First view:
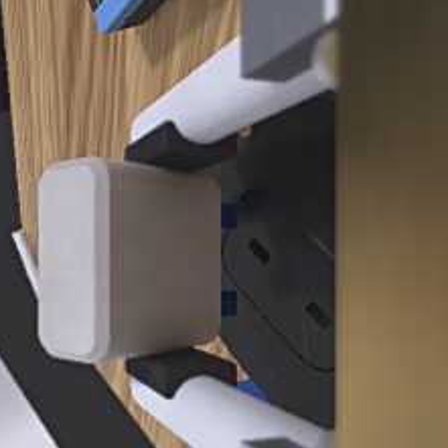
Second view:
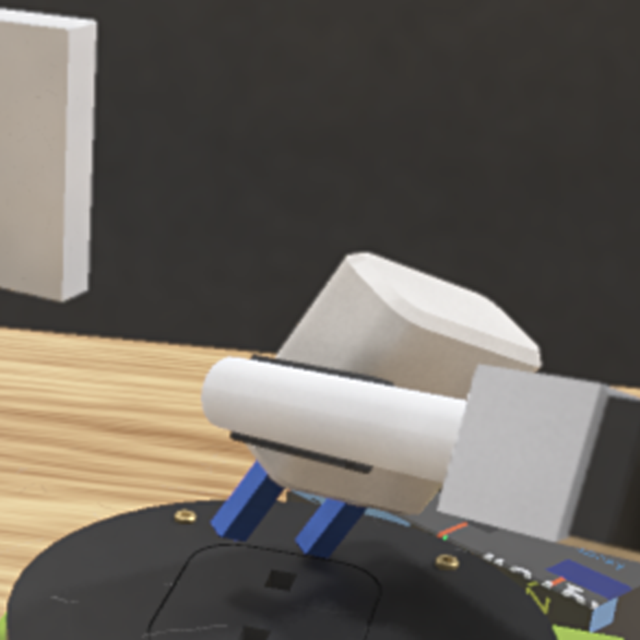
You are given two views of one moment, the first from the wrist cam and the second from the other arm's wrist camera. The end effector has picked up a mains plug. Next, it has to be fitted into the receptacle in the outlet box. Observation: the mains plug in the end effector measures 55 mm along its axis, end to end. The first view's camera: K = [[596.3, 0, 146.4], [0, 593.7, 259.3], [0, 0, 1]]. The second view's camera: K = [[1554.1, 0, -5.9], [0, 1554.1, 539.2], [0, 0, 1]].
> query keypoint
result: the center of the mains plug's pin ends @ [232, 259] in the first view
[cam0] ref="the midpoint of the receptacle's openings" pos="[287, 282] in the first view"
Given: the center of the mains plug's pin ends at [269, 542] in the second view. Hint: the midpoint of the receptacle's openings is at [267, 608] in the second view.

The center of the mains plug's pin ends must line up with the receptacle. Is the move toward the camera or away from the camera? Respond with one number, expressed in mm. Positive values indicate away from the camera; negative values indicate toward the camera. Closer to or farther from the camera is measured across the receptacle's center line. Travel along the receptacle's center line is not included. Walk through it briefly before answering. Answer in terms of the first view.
The first view: tip at [232, 259], receptacle at [287, 282]
The second view: tip at [269, 542], receptacle at [267, 608]
Let g be the gap along the axis, d the offset away from the first view's camera, and s the offset downward in the first view
s ≈ -11.7 mm
In the first view it looks 9.0 mm out along the axis: 0.8 g + 0.6 d + 0.03 s = 9.0
In the second view it looks -0.8 mm across the axis (right is positive): -0.87 d - 0.5 s = -0.8
Solving: g = 6.0 mm, d = 7.6 mm
Answer: -7.6

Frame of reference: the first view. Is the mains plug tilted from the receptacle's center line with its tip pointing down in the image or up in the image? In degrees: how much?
Down, 15°

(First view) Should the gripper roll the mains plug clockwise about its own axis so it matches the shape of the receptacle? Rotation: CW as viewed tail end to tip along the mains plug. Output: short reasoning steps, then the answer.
Across its tip, its midline runs from [232, 314] to [232, 205]
Matched to the receptacle, that would run from [264, 301] to [202, 221]
So it's rolled about 43° clockwise
Answer: No

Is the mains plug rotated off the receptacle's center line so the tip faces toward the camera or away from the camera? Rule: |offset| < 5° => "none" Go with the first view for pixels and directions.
Away

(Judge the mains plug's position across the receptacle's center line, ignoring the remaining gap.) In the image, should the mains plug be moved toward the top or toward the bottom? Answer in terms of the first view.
Bottom

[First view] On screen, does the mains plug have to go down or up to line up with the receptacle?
Down
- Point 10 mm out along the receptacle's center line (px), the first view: [258, 299]
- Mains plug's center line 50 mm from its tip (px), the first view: [83, 259]
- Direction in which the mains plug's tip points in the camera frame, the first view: [0.69, 0.00, 0.73]
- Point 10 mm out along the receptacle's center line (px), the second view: [272, 558]
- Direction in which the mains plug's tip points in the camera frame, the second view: [-0.48, 0.74, 0.48]
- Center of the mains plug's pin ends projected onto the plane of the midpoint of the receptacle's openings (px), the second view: [266, 570]
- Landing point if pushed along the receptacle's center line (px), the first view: [248, 251]

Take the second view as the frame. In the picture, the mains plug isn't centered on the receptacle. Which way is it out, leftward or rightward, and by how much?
Leftward, 0.8 mm
